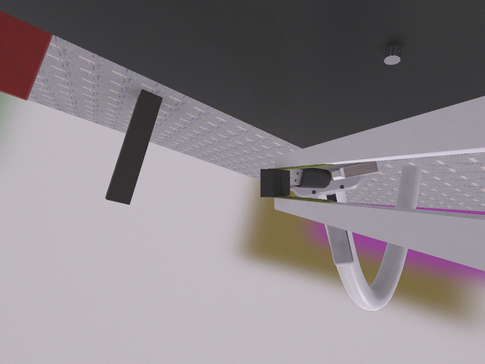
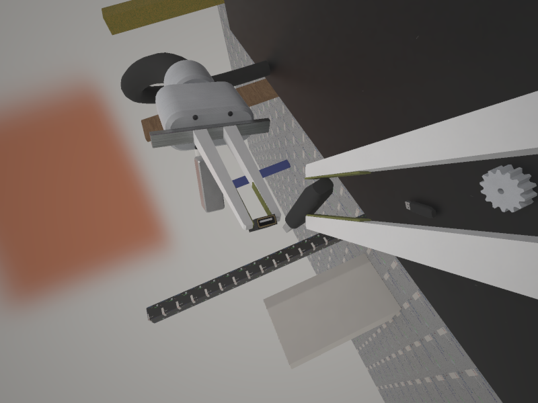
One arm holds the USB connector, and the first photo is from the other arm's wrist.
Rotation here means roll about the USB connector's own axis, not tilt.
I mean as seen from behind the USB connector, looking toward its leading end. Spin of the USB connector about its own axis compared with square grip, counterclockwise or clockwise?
Counterclockwise

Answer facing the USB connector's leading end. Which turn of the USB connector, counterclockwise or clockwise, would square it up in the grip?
Counterclockwise

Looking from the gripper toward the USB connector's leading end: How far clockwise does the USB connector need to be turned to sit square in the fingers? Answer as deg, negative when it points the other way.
31

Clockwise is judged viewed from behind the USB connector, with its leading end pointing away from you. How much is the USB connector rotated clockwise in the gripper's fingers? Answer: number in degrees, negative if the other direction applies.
-31

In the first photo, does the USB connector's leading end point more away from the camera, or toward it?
Toward
